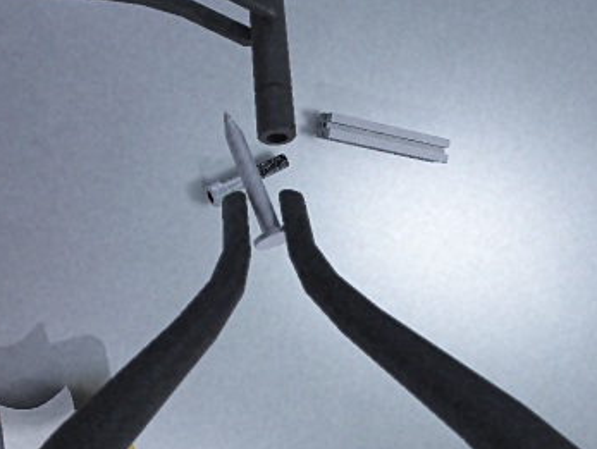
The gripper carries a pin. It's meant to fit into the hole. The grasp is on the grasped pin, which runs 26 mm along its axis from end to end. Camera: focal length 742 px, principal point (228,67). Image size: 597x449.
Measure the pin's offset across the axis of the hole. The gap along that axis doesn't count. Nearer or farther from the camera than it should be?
nearer
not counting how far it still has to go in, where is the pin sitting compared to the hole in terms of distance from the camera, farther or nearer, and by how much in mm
nearer, 13.5 mm
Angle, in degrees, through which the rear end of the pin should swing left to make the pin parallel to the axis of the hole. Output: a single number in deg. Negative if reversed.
17
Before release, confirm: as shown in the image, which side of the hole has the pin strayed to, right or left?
Left
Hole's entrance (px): (276,138)
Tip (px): (224,111)
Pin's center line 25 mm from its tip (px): (272,233)
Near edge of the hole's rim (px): (276,133)
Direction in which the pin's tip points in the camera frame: [-0.33, -0.81, 0.49]
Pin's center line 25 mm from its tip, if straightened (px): (229,241)
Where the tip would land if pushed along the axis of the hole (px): (224,110)
